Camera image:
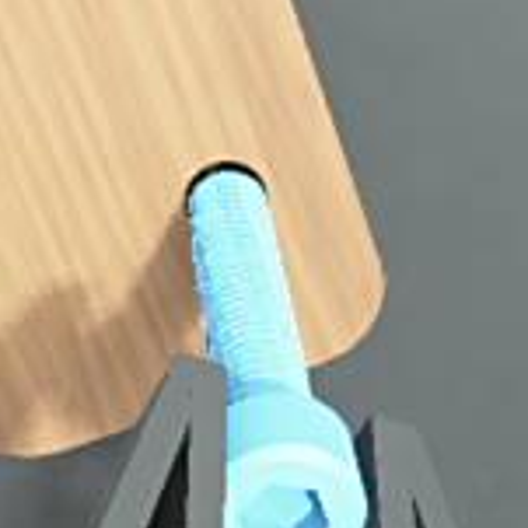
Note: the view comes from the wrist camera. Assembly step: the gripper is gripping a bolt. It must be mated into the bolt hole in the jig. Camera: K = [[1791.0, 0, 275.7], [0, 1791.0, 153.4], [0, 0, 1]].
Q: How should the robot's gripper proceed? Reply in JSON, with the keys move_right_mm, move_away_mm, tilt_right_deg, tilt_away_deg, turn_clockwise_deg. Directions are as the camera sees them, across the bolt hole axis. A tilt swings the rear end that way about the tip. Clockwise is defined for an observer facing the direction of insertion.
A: {"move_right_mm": 0.0, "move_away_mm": -0.1, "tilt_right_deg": 0, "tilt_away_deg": 0, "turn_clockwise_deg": 0}
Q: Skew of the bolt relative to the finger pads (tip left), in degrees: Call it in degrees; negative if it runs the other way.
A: 0
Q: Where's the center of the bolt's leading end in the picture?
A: (226, 206)
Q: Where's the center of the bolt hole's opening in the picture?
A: (225, 199)
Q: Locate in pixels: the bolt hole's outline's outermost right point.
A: (267, 191)
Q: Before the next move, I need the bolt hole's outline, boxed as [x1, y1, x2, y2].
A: [183, 161, 267, 237]
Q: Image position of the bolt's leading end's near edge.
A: (220, 172)
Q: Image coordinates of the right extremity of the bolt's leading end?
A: (264, 199)
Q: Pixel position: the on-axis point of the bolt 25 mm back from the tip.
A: (249, 331)
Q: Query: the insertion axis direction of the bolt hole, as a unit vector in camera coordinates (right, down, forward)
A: [-0.11, -0.41, 0.90]
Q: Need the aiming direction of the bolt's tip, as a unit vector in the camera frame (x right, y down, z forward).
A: [-0.11, -0.41, 0.91]
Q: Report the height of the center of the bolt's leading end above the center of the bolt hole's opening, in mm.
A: 1.5
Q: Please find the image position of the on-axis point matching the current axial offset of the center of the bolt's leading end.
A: (227, 206)
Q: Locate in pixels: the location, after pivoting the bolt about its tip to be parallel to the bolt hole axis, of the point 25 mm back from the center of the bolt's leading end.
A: (249, 331)
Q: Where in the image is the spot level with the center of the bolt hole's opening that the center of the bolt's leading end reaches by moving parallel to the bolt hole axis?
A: (225, 200)
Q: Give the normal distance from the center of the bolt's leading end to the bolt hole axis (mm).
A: 0.1
